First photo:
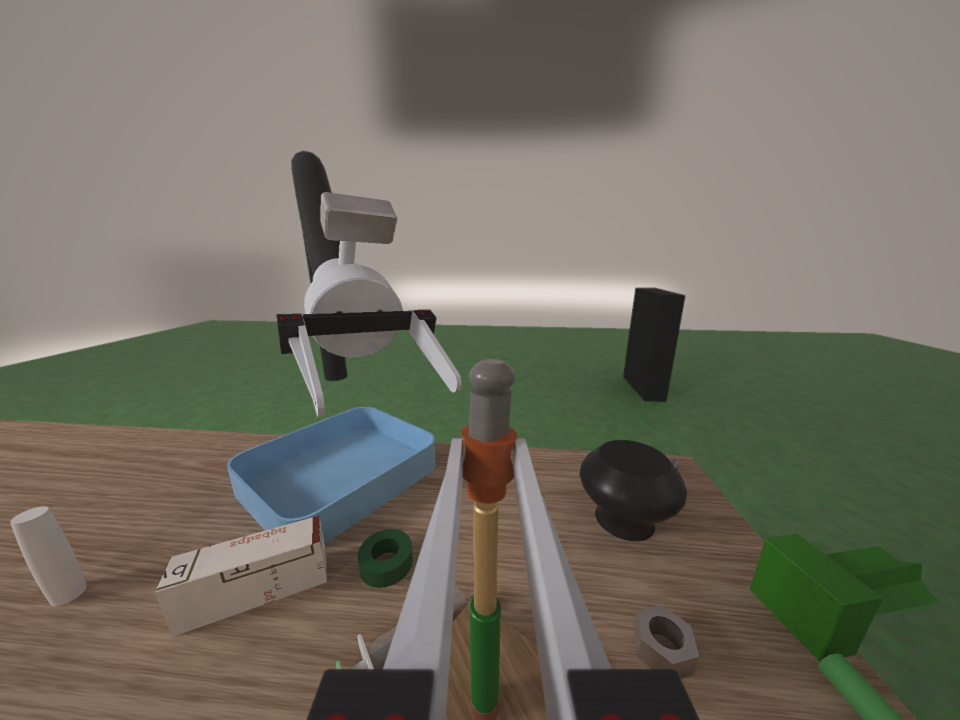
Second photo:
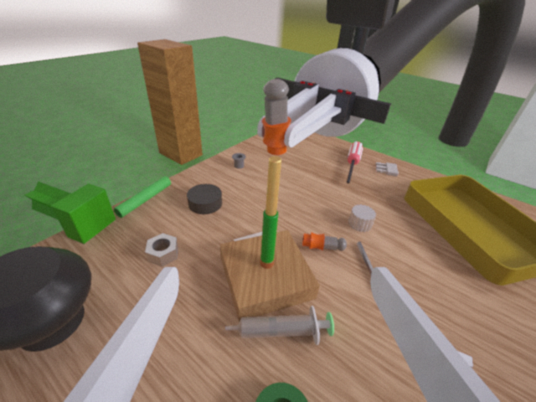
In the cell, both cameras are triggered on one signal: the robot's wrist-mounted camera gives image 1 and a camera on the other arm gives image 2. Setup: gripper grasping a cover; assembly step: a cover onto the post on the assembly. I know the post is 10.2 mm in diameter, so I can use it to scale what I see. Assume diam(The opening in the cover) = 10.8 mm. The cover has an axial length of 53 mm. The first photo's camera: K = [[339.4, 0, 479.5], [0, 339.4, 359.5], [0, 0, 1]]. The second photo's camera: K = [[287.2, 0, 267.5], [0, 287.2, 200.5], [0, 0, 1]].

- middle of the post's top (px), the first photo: x=485, y=503
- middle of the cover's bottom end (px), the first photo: x=486, y=491
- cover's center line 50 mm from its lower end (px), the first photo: x=492, y=368
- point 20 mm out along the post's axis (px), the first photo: x=486, y=460
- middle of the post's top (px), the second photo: x=275, y=158
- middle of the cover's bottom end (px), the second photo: x=276, y=150
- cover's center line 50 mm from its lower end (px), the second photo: x=275, y=85
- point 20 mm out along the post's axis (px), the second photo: x=277, y=135
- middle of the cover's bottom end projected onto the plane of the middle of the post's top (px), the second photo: x=276, y=157
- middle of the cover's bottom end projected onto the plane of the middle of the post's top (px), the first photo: x=486, y=506

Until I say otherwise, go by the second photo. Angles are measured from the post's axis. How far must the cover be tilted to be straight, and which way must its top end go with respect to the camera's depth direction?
4 degrees, top end away from the camera

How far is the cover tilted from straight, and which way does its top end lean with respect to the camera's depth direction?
4 degrees, top end toward the camera

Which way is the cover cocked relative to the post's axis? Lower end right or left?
right

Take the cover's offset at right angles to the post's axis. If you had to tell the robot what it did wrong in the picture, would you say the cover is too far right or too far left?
I'd say it's too far right.

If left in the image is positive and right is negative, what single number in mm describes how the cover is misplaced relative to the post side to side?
-0.8 mm

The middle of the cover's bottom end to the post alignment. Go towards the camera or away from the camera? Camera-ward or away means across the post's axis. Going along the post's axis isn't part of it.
towards

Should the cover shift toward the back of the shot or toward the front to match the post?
Toward the front
